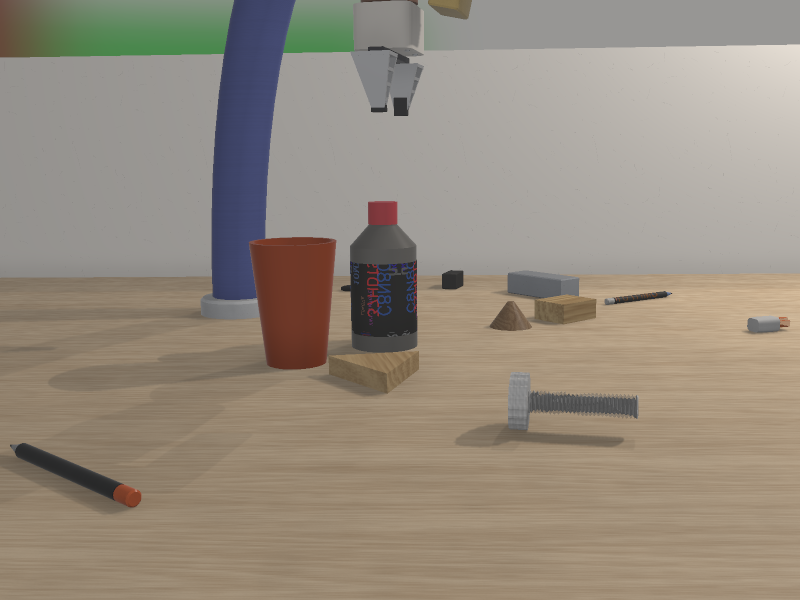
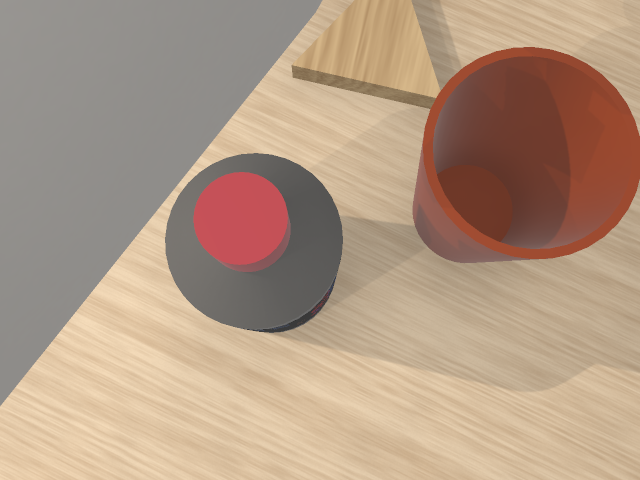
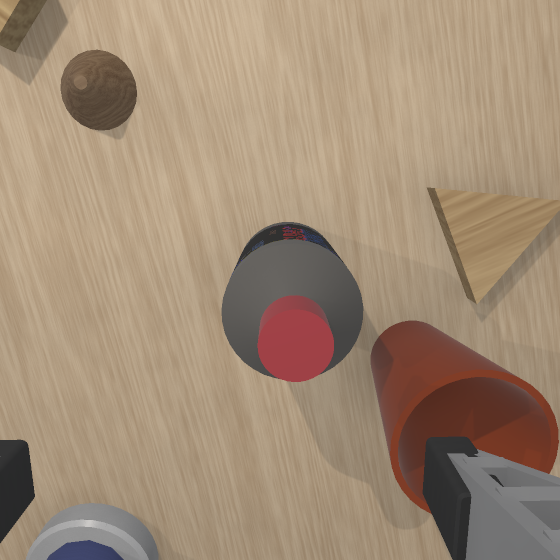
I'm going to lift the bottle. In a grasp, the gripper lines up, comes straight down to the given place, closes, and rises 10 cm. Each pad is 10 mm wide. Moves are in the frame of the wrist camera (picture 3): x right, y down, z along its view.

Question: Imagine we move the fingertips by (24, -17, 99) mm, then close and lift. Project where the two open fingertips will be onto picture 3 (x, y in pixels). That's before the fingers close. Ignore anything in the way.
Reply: (218, 330) and (409, 329)

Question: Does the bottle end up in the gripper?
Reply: Yes

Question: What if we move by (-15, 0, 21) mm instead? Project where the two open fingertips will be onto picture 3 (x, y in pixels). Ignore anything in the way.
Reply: (16, 435) and (336, 432)
